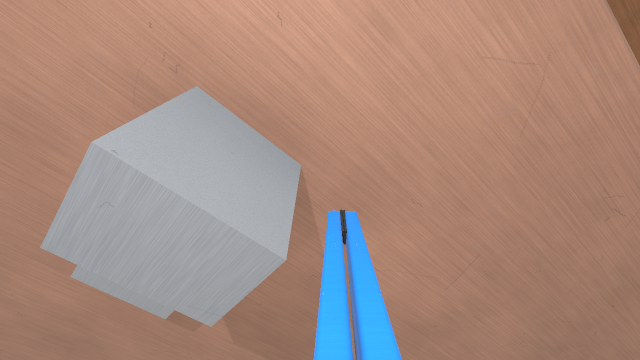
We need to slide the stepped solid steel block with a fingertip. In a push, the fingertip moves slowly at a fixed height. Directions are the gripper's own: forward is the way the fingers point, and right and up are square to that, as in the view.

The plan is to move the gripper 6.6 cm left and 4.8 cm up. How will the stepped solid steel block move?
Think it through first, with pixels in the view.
The push goes from (341, 216) to (183, 116).
In the view, it goes mostly left.
The center of mass is at (185, 217). Projected to the push's height, it's at (196, 201).
The push's line passes above the center of mass.
Pushing left, above the center of mass, turns it counterclockwise.
Answer: It slides, and turns counterclockwise by about 45° (seen from above).
